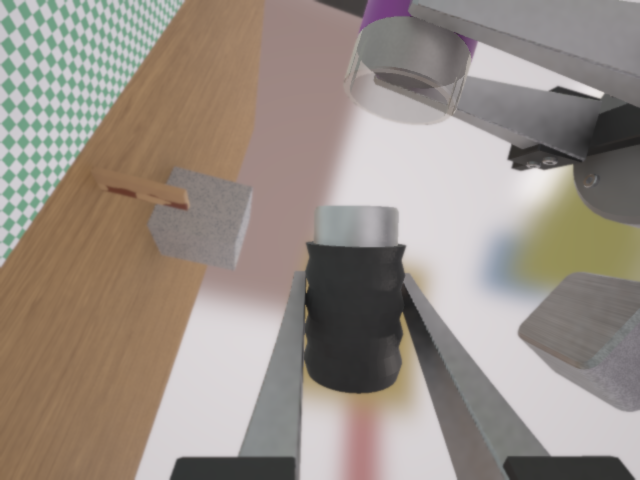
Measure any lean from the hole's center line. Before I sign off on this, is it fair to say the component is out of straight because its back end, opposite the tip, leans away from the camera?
Yes
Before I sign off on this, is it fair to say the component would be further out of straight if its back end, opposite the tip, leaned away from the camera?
Yes
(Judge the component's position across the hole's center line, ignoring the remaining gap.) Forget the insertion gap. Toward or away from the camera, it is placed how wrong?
Too far away from the camera
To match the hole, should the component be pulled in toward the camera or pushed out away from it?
Pulled in
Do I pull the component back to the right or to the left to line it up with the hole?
right
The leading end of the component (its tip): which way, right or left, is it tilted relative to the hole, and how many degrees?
Left, 15.6°
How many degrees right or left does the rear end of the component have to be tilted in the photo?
15.6° left.
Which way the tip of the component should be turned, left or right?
It should be turned to the right.
